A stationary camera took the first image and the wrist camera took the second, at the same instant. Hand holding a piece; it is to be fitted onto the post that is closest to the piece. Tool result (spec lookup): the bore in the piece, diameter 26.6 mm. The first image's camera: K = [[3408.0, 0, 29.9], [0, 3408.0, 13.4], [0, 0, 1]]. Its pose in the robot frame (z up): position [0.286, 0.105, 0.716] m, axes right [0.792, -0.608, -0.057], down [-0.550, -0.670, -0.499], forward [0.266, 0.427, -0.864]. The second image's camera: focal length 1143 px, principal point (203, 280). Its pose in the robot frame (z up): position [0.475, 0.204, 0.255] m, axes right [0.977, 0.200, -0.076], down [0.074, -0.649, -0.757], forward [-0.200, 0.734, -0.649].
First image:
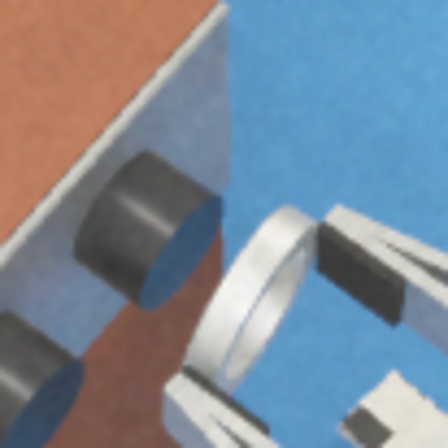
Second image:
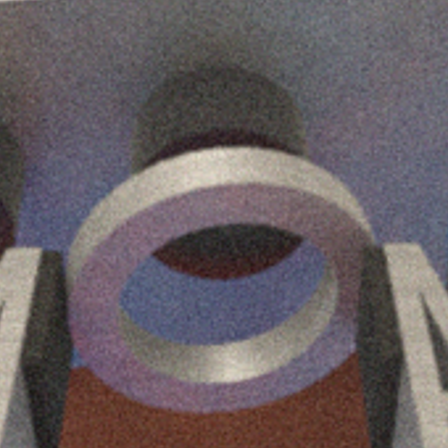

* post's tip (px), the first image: (182, 254)
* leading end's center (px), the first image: (235, 297)
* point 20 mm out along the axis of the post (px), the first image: (271, 316)
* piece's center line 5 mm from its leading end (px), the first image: (259, 311)
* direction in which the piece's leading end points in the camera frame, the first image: [-0.83, -0.48, 0.27]
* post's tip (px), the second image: (223, 208)
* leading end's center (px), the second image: (220, 271)
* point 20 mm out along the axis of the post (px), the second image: (230, 309)
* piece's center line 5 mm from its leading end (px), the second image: (226, 299)
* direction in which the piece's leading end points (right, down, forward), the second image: [-0.13, -0.68, 0.72]
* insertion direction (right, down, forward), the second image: [-0.03, -0.65, 0.76]
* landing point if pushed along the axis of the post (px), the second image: (216, 209)
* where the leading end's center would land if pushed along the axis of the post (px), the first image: (179, 258)

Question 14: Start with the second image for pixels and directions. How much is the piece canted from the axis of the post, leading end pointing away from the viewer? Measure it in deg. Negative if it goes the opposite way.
-3

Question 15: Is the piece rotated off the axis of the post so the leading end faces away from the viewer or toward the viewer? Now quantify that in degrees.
3° toward

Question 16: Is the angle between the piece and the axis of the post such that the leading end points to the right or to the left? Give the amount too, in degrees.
6° left

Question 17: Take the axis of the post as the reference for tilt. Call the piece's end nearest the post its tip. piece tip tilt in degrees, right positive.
-6
